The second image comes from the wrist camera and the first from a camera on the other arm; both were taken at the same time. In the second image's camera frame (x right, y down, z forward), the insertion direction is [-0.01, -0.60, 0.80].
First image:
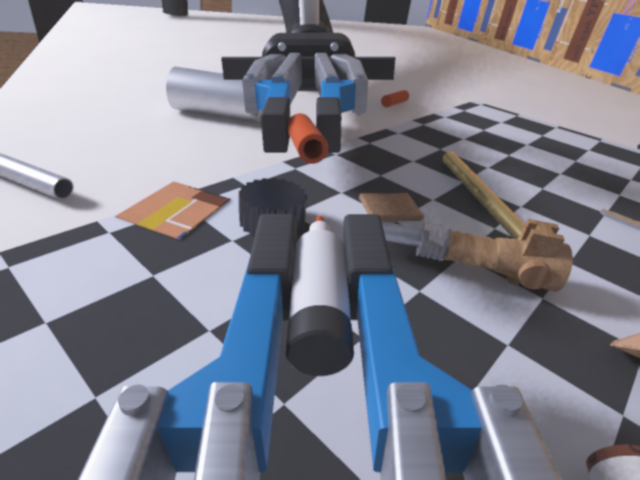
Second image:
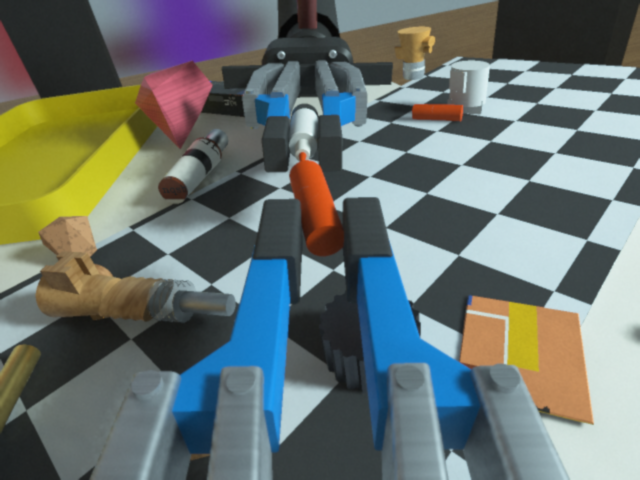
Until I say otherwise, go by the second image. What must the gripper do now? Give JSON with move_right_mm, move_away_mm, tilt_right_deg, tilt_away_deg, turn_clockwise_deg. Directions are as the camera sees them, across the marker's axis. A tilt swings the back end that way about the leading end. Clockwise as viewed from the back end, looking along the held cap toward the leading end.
{"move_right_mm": -1.5, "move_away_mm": 10.5, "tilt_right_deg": -11, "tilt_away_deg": -4, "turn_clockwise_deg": 0}
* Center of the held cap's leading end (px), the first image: (313, 149)
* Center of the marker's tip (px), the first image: (319, 218)
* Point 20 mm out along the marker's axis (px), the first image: (319, 188)
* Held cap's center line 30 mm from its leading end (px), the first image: (301, 128)
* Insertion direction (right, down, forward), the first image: [0.00, 0.56, -0.83]
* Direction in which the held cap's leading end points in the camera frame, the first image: [0.18, 0.48, -0.86]
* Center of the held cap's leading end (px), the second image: (305, 174)
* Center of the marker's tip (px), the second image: (302, 162)
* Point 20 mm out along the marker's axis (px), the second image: (300, 186)
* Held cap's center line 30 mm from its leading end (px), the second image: (323, 231)
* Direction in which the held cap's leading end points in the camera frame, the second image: [-0.19, -0.65, 0.73]
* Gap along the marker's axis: 3.02 cm
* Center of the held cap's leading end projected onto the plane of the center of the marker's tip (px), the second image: (307, 138)
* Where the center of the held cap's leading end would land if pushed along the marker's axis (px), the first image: (311, 188)
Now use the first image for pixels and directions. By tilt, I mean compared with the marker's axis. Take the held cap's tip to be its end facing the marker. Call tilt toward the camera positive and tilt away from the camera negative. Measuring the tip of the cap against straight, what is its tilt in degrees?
+5°
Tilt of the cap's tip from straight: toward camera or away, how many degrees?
Toward, 5°
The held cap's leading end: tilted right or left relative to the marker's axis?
Right
